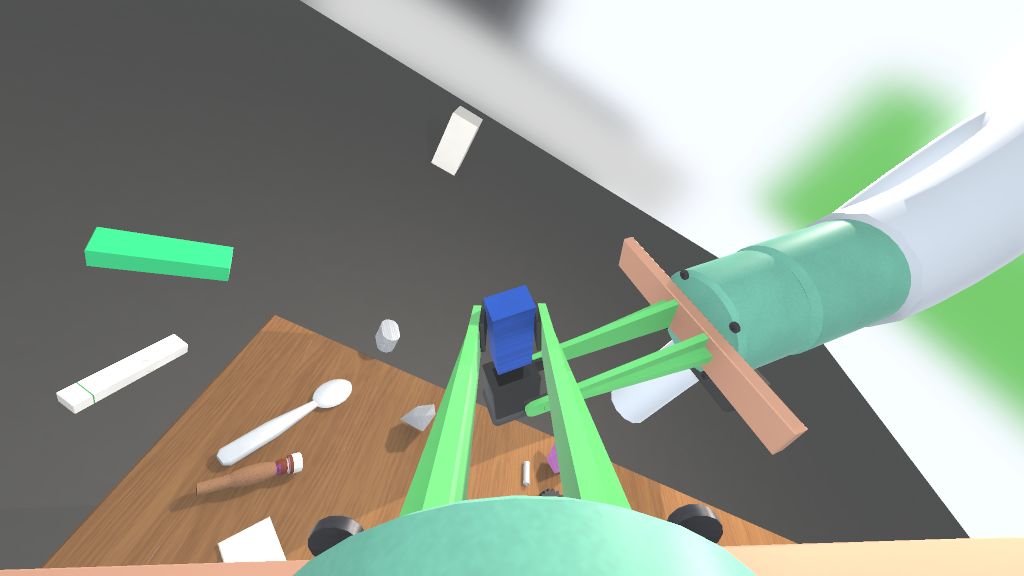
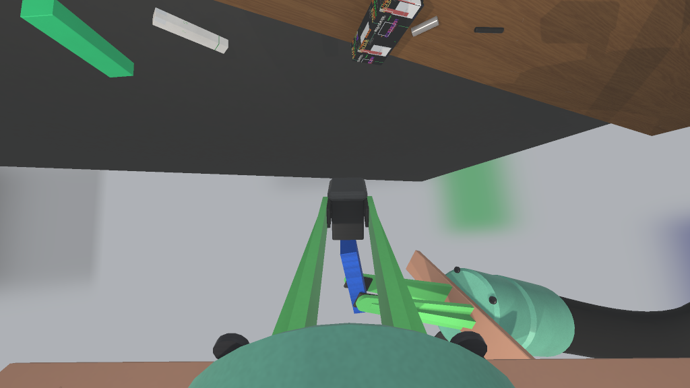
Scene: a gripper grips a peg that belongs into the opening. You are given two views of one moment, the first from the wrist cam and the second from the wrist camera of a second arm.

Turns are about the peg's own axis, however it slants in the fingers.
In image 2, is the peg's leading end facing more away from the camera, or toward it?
toward

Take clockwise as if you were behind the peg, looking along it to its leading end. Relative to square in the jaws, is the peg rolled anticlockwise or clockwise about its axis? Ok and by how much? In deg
anticlockwise, 19°
